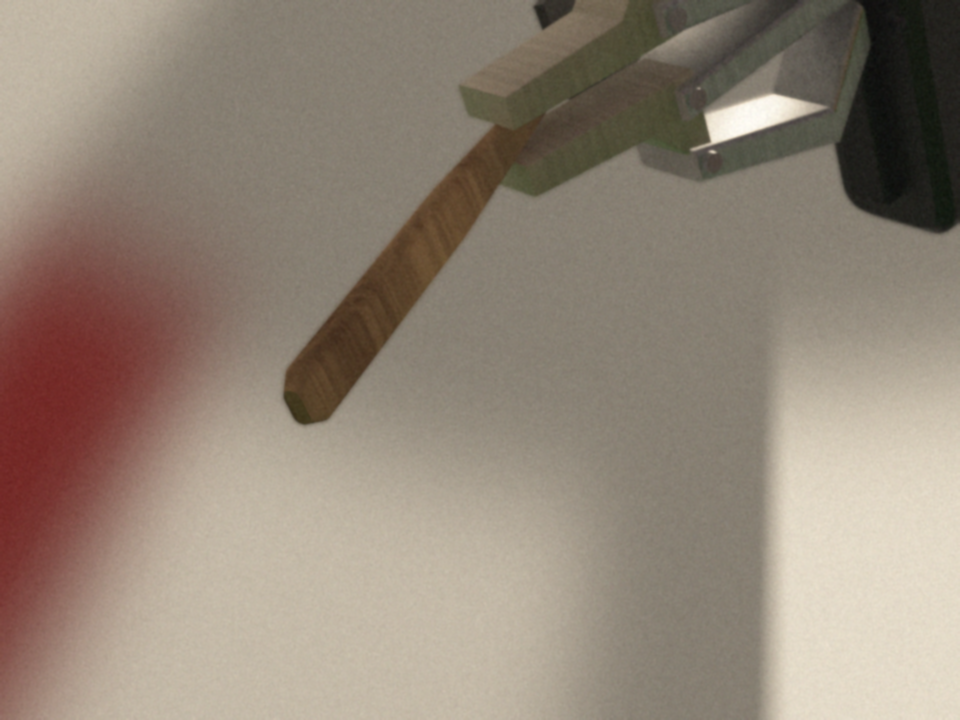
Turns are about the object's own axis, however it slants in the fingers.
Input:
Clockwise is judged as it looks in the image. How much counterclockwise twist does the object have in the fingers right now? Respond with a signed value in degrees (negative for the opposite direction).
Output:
5
